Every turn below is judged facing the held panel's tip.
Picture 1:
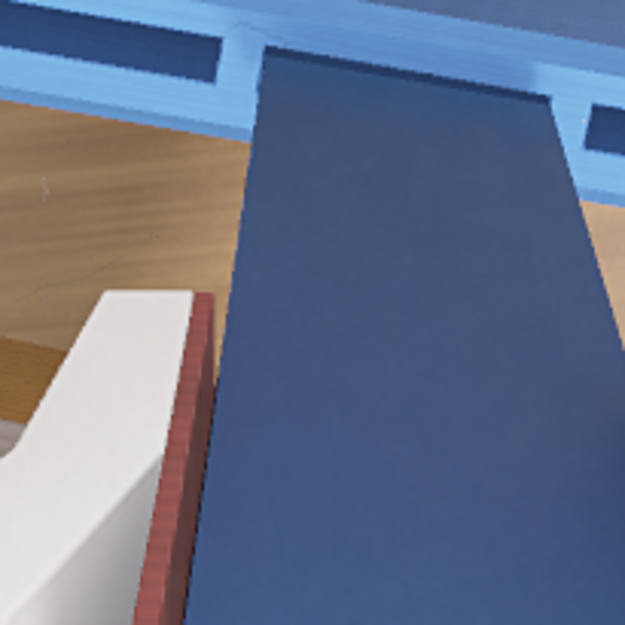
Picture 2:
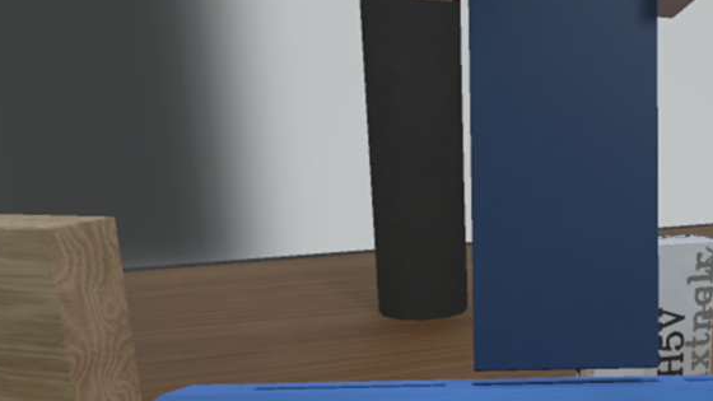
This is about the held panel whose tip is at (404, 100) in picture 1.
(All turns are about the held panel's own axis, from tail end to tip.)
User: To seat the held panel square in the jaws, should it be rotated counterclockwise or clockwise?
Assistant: clockwise
